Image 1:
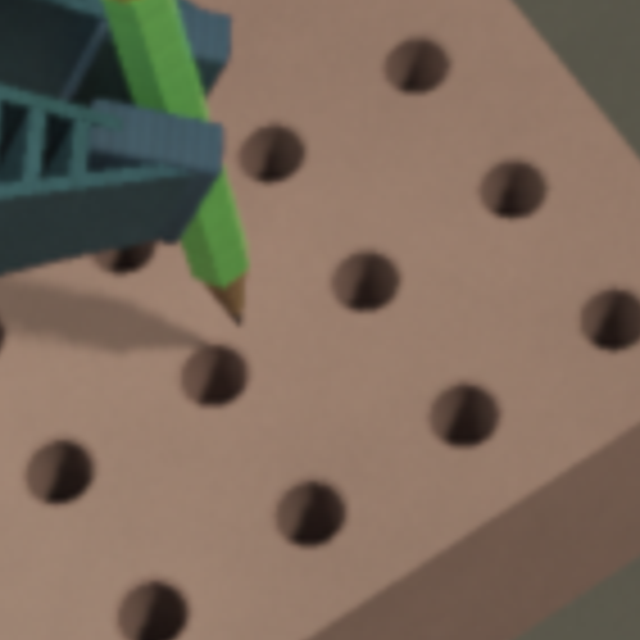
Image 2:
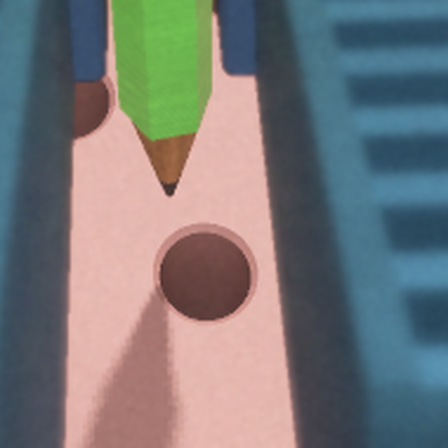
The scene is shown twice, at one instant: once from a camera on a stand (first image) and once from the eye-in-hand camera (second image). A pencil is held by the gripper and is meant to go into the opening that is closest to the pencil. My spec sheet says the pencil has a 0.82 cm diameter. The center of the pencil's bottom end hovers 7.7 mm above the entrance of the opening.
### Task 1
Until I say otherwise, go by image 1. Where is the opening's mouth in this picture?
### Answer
(213, 373)
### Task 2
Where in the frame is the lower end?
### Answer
(239, 323)
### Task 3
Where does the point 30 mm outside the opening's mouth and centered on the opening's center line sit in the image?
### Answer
(183, 264)
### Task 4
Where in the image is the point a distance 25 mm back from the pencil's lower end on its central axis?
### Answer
(209, 227)
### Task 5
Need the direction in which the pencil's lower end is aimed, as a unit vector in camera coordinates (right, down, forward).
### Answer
[0.12, 0.60, 0.79]
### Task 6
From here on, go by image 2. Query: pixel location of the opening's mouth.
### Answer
(205, 272)
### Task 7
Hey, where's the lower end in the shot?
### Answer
(169, 192)
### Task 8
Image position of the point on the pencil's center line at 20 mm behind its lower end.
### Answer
(165, 80)
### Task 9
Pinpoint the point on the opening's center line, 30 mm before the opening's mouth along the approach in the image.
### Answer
(208, 100)
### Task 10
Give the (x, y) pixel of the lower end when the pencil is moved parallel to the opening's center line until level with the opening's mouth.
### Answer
(170, 233)
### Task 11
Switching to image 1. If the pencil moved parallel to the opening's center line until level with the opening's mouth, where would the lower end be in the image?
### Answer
(246, 350)
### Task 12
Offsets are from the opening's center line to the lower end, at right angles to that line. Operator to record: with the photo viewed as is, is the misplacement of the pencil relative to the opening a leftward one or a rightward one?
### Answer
Rightward
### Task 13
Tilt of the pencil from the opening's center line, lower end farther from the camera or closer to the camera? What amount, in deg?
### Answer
1.4° closer
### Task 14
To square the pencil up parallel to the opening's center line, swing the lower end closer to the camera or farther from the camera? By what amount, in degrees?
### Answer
1.4° farther
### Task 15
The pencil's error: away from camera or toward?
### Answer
Away from the camera.
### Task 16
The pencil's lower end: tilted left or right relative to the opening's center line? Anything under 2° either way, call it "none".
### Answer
none
